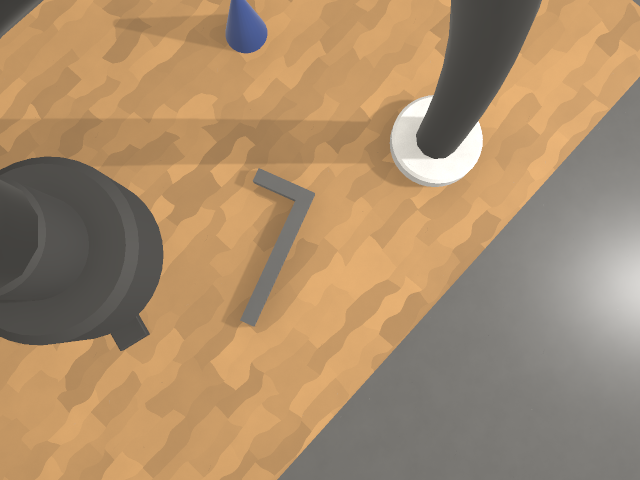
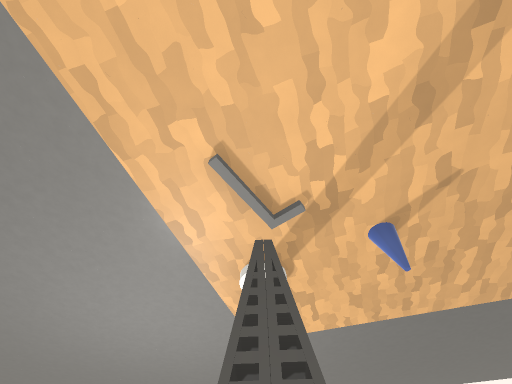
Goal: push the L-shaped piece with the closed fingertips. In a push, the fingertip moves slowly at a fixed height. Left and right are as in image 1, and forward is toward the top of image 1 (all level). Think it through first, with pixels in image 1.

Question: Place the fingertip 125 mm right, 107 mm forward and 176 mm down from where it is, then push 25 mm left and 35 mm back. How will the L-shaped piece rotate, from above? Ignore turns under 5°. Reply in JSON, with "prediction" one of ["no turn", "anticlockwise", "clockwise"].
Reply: Center of mass: (278, 238)
Path: (325, 175) to (299, 209)
The line of the push goes through the center of mass.
That leaves almost no lever to turn it.
Answer: {"prediction": "no turn"}
